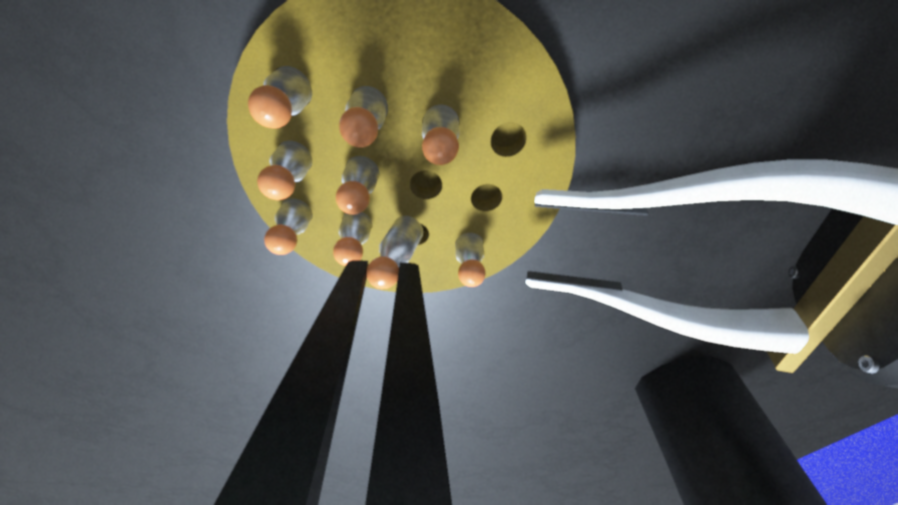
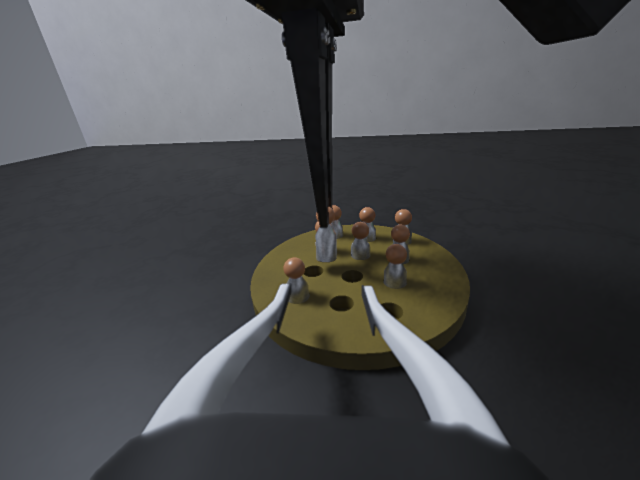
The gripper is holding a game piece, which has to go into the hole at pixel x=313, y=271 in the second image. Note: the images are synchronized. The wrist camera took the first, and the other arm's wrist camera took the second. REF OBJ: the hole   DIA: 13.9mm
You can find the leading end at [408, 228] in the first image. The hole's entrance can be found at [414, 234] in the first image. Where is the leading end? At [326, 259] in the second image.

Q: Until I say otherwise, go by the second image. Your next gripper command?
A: Tilt the game piece's back end 3 degrees left and 14 degrees towards the camera, pivoting on its leading end. Shift the game piece 9.5 mm left. Then guide it straight in.
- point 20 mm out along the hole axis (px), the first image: [411, 262]
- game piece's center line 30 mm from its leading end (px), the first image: [382, 273]
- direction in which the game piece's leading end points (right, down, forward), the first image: [0.25, -0.61, 0.75]
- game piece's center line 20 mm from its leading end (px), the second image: [325, 229]
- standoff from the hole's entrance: 7.9 mm
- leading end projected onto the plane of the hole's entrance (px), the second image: [327, 269]
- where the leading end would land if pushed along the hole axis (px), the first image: [409, 217]

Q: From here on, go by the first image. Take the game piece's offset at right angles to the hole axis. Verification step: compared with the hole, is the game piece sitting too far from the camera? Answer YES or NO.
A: NO

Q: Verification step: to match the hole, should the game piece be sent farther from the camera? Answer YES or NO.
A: YES

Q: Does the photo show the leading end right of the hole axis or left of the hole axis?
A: left

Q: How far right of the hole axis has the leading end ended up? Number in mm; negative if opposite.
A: -2.9
